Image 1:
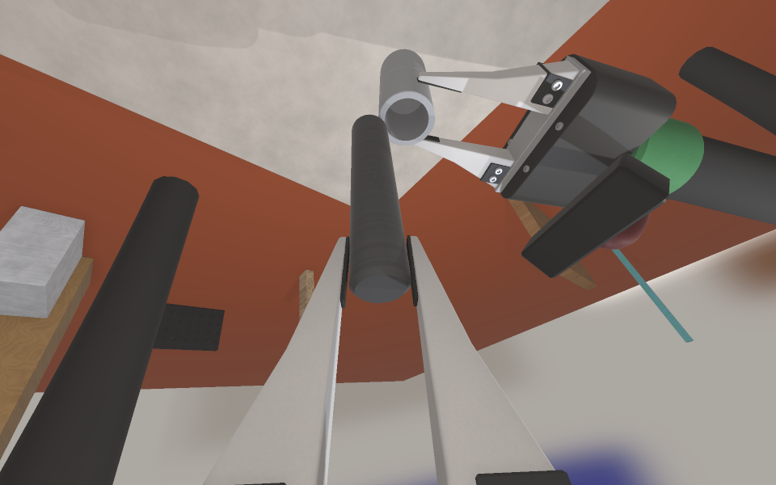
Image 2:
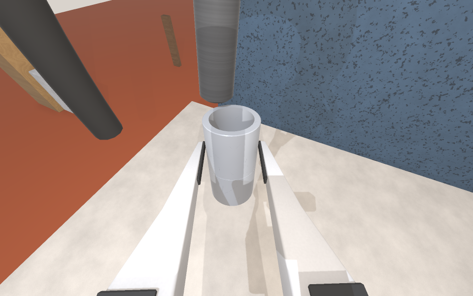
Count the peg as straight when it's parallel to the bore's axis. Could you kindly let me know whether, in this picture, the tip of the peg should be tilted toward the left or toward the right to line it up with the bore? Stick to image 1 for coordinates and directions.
The tip should be tilted toward the right.
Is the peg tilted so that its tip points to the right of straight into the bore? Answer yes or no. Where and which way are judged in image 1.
no
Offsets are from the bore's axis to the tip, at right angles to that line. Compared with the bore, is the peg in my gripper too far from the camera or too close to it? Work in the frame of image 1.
It's too far from the camera.
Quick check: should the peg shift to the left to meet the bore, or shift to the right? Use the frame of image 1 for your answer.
It should shift to the right.
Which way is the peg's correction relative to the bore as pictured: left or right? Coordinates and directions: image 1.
Right
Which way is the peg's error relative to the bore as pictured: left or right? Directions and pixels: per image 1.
Left
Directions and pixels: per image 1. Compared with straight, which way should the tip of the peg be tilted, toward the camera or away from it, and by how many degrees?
Toward the camera, 3.3°
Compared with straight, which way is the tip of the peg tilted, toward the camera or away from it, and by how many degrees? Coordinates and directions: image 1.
Away from the camera, 3.3°
